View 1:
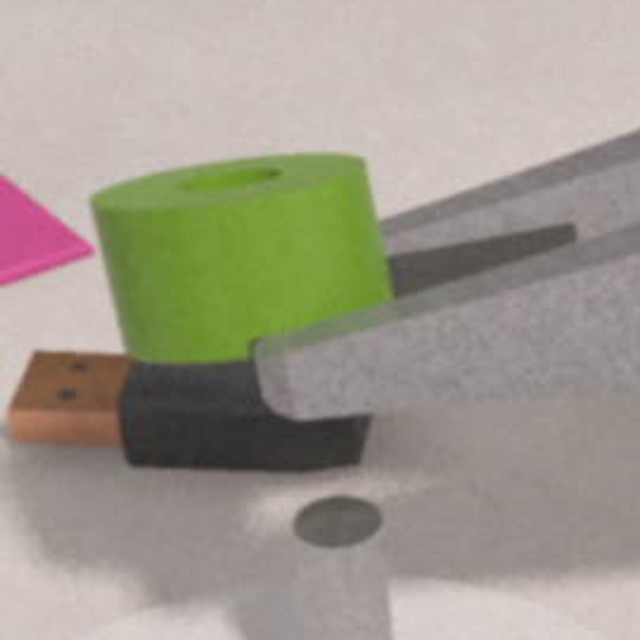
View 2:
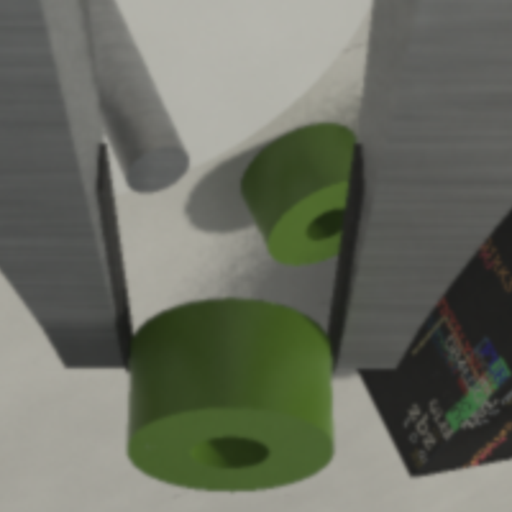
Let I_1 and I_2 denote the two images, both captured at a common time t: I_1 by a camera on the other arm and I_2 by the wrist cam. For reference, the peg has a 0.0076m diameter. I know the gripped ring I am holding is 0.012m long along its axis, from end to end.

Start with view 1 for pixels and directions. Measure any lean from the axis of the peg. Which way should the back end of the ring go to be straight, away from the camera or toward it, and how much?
Toward the camera, 21.0 degrees.

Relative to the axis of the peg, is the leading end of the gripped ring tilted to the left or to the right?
Right

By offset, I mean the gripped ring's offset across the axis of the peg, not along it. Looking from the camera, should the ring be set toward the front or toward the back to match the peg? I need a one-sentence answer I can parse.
It should be set toward the back.

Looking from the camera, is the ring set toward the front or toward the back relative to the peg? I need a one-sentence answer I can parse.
It is set toward the front.
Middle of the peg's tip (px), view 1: [337, 521]
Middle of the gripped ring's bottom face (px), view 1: [261, 328]
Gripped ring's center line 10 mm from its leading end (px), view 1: [236, 209]
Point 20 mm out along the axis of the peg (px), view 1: [316, 333]
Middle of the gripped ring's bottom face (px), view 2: [230, 347]
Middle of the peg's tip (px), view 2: [158, 170]
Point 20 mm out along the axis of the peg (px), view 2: [223, 315]
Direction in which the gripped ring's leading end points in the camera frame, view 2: [0.00, -0.90, 0.43]
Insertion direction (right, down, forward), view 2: [-0.37, -0.83, 0.41]
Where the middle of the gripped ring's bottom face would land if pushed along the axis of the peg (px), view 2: [161, 193]
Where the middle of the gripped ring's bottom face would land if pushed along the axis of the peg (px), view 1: [288, 533]

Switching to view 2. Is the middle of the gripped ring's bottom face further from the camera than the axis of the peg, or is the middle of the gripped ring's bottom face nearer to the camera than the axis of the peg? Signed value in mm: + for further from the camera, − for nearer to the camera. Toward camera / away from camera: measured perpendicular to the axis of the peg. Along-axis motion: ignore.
4.3

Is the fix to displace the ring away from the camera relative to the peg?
No
